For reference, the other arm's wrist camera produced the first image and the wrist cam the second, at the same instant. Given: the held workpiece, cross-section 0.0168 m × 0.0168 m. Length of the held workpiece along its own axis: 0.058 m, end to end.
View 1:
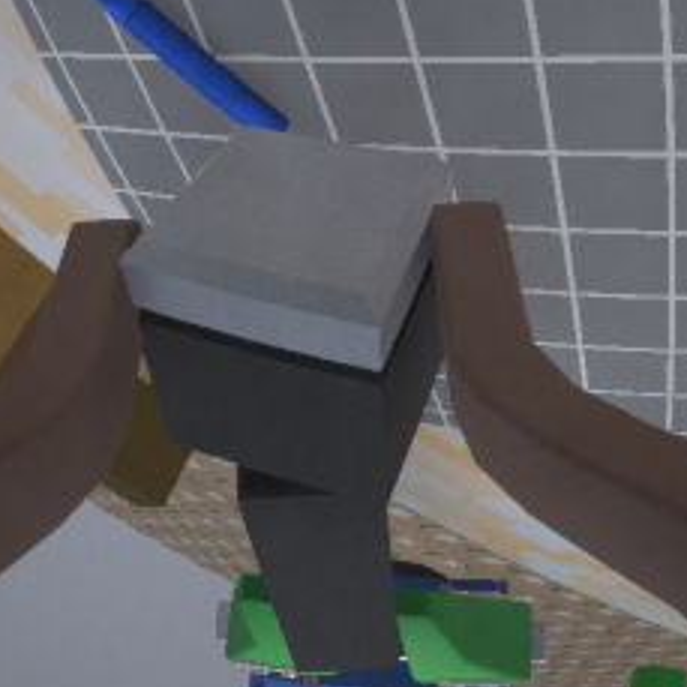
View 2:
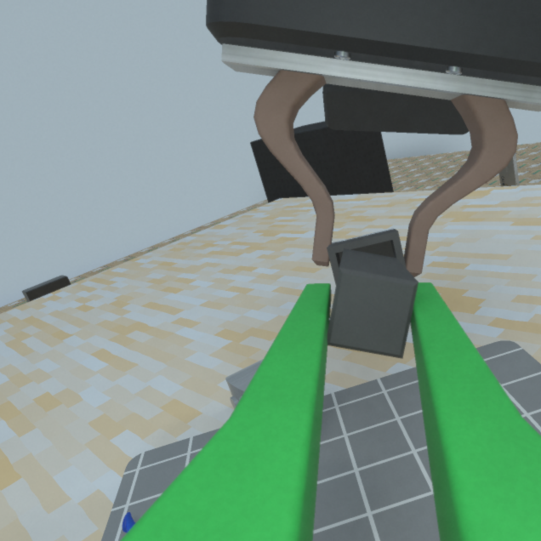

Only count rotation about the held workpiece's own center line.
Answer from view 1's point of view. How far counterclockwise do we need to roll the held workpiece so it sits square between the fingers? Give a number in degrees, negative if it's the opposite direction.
-11
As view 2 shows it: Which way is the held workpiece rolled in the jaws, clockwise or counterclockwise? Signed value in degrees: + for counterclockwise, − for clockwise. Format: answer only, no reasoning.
-11
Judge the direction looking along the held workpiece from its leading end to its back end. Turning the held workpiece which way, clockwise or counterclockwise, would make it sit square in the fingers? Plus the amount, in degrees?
11 degrees clockwise
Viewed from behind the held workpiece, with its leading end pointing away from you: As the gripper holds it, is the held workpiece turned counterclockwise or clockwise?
clockwise
